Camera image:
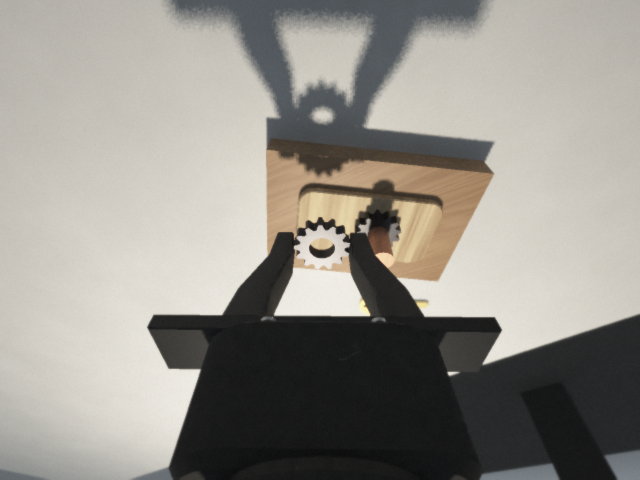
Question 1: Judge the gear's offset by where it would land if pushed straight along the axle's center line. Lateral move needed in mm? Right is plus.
30.4 mm

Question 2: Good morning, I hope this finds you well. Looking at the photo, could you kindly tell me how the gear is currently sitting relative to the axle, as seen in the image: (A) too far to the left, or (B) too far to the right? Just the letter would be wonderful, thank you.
A

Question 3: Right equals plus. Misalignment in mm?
-30.4 mm

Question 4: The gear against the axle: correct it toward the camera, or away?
away

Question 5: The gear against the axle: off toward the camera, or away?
toward the camera

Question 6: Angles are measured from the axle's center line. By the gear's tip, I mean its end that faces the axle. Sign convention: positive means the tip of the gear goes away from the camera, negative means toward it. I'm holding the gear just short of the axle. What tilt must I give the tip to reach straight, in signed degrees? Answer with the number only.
-3
